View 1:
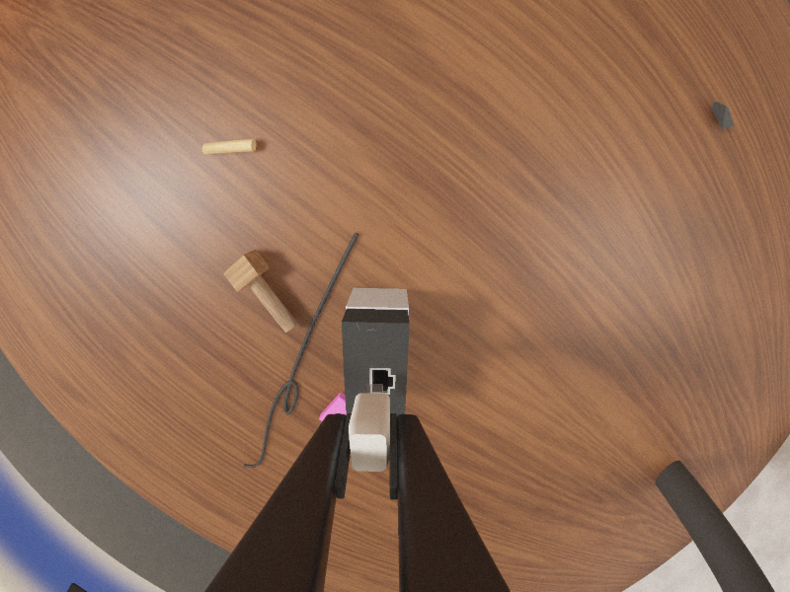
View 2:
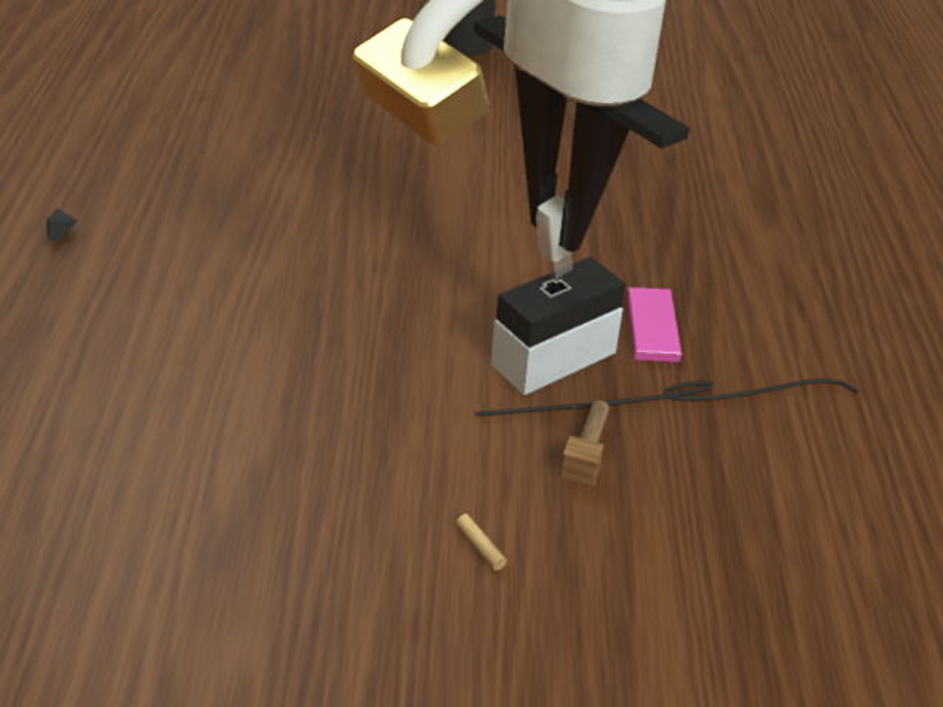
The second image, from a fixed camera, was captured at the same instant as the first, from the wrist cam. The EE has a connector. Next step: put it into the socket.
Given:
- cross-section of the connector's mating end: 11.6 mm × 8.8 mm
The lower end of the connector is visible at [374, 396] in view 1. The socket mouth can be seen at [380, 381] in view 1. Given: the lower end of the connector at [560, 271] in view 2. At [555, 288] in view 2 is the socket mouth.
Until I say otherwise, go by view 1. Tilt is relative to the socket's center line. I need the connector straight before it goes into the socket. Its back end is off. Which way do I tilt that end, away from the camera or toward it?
Away from the camera.

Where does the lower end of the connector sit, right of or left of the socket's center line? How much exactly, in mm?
left, 2 mm

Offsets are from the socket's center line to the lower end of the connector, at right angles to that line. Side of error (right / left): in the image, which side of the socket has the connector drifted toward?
Left

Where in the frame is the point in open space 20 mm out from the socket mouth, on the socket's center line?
[378, 408]

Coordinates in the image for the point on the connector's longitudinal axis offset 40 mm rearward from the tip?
[369, 446]

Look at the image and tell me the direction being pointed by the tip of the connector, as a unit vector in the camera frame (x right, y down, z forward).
[-0.01, -0.11, 0.99]

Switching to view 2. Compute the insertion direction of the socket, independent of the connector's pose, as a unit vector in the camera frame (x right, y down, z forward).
[-0.05, 0.76, 0.65]

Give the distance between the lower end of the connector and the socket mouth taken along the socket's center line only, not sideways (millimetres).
12 mm

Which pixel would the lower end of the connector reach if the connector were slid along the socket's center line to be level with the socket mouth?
[557, 290]

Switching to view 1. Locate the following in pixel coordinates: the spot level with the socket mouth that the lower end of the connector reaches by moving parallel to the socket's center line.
[376, 381]

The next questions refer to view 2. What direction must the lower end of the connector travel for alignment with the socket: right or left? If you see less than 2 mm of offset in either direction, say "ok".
ok

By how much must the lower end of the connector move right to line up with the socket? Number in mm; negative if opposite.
-1
